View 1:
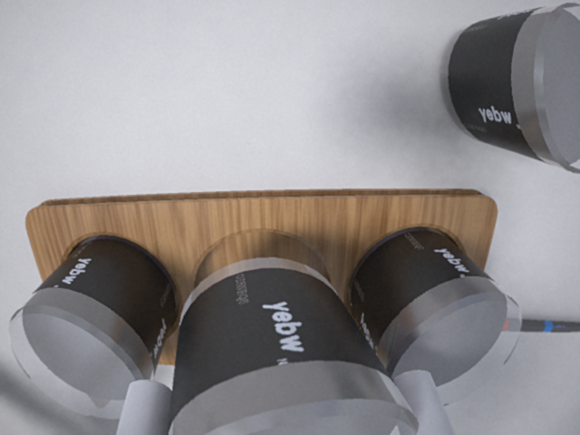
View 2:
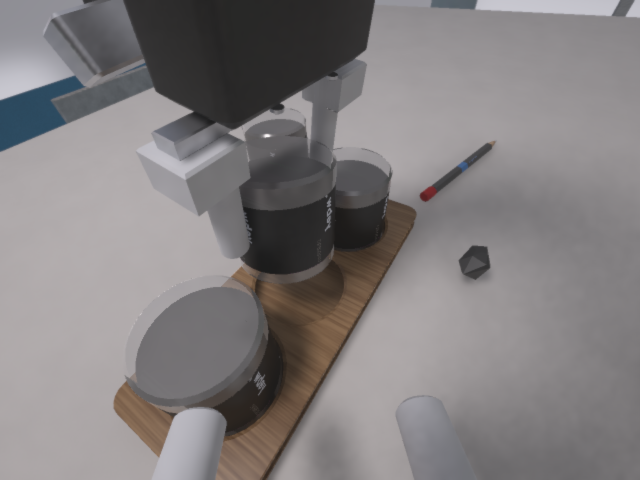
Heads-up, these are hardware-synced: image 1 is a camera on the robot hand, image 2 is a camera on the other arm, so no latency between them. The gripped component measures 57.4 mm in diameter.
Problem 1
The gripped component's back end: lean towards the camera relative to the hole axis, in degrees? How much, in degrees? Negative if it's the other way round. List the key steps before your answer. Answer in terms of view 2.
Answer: If it were straight, the gripped component would be seen about 42° from end-on
It's seen about 49° from end-on
Its back end leans 49 - 42 = 7° further from the camera, so its leading end points nearer to the camera
So: -7
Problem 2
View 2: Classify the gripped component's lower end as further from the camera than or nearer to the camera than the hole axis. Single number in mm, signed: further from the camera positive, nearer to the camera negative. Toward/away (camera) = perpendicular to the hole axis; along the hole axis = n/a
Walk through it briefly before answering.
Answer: View 2: leading end at [287, 250], hole at [299, 282]
View 1: leading end at [262, 328], hole at [262, 296]
Let g be the gap along the axis, d the offset away from view 2's camera, and s the offset to the right in view 2
s ≈ -4.3 mm
In view 2 it looks 19.9 mm out along the axis: 0.58 g + 0.82 d + 0.02 s = 19.9
In view 1 it looks 11.3 mm out along the axis: 0.57 g - 0.59 d + 0.57 s = 11.3
Solving: g = 28.5 mm, d = 4.2 mm
So: 4.2
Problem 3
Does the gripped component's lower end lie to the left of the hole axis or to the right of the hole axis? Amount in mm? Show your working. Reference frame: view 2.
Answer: Leading end at [287, 250], hole at [299, 282]
Gap along the axis ≈ 28.6 mm
Pushed straight in, it lands at [292, 278]
Its miss has a component of 6.4 px to the left
Scale that way ≈ 1.48 px/mm
Offset = 6.4 / 1.48 = 4.3 mm
So: 4.3 mm left
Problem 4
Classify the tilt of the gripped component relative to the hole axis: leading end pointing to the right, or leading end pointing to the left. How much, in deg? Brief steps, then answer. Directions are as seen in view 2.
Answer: Leading end at [287, 250]
50 mm back along its center line: [279, 176]
If it were straight, that would be at [274, 183]
The difference has a component of 5.7 px to the right
At about 2.03 px/mm, that's 5.7 / 2.03 = 2.8 mm
Its back end leans asin(2.8 / 50) = 3° that way, so its leading end points to the left
So: 3° left
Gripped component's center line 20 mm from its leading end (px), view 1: [271, 366]
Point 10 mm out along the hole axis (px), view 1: [262, 310]
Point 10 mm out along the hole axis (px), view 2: [297, 273]
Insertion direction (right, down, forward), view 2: [0.04, 0.68, 0.73]
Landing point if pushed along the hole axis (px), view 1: [262, 284]
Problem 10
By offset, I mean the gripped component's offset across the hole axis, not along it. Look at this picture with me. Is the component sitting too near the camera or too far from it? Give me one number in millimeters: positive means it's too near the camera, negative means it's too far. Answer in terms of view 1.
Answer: +6.1 mm
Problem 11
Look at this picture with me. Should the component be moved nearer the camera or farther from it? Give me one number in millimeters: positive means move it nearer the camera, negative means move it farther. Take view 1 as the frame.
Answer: -6.1 mm
